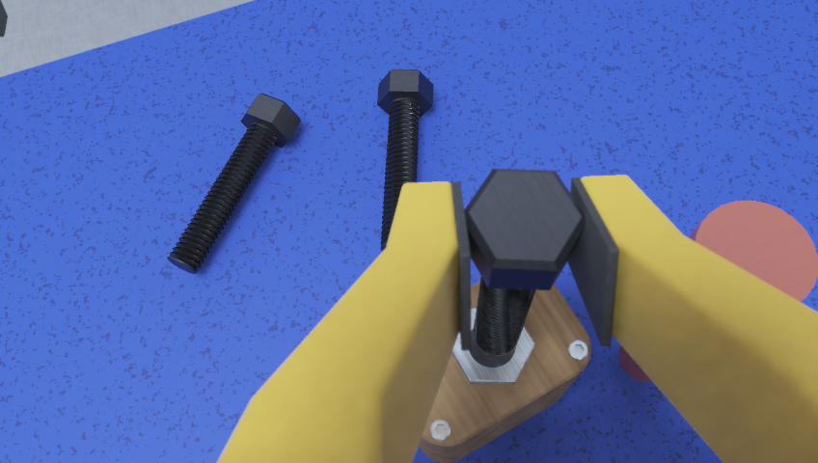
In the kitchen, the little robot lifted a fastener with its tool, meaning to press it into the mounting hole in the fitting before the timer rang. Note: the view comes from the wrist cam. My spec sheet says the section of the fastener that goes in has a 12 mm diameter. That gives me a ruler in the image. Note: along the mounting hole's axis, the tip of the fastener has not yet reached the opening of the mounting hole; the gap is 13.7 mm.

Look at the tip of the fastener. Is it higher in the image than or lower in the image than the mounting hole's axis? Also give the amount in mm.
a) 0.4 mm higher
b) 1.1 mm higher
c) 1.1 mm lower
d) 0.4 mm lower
c
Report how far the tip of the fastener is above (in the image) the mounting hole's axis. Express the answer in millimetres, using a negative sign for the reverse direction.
-1.1
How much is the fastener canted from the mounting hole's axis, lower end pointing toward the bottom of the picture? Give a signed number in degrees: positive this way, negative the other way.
1
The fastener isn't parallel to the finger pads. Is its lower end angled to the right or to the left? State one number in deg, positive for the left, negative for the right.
0
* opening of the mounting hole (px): (491, 343)
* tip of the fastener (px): (495, 334)
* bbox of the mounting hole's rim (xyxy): [467, 320, 516, 367]
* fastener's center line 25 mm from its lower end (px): (503, 302)
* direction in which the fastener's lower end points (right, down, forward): [0.04, 0.42, 0.91]
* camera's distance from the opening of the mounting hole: 20.2 cm
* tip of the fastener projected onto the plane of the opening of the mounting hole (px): (492, 347)
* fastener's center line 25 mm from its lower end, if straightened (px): (503, 305)
